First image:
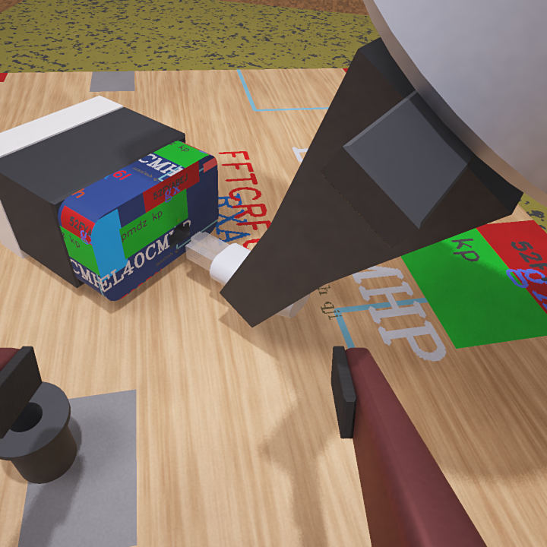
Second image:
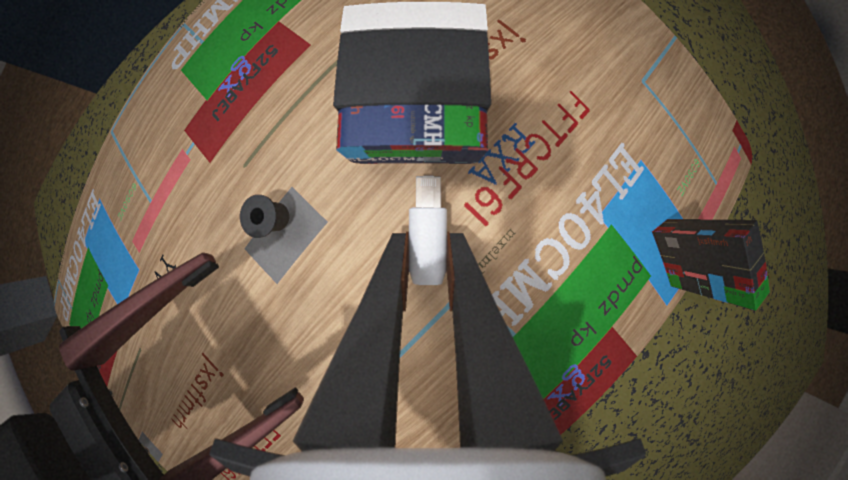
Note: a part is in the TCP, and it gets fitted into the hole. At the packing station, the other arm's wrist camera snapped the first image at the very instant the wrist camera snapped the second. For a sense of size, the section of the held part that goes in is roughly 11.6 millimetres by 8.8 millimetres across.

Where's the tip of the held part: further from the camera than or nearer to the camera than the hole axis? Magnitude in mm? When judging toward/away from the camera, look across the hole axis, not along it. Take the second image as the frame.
0.1 mm nearer
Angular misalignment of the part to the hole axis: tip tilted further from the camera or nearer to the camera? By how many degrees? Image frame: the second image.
0 degrees
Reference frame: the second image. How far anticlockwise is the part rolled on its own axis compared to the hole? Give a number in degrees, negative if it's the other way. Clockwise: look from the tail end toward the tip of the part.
0
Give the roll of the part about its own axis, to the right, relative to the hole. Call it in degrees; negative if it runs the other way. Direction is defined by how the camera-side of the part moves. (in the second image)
0
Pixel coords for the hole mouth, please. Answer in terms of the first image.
(179, 235)
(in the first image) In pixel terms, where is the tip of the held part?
(195, 244)
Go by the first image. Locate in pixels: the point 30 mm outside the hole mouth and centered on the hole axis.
(236, 267)
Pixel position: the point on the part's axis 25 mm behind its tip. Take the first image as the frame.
(243, 271)
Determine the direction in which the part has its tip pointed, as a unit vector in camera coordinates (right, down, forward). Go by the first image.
[-0.81, -0.44, 0.38]
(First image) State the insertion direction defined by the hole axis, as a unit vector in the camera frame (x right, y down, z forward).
[-0.81, -0.44, 0.38]
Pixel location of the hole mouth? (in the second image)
(428, 159)
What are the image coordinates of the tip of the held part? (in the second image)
(428, 177)
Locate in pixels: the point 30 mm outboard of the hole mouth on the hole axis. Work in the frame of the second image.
(428, 221)
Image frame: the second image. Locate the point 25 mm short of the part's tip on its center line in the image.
(427, 229)
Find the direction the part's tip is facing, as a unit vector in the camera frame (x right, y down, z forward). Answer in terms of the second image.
[0.01, -1.00, -0.06]
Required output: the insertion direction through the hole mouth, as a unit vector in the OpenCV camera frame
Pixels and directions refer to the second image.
[0.01, -1.00, -0.06]
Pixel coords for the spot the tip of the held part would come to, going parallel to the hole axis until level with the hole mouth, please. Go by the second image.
(428, 159)
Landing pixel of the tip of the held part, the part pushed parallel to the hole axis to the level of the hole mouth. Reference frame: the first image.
(179, 235)
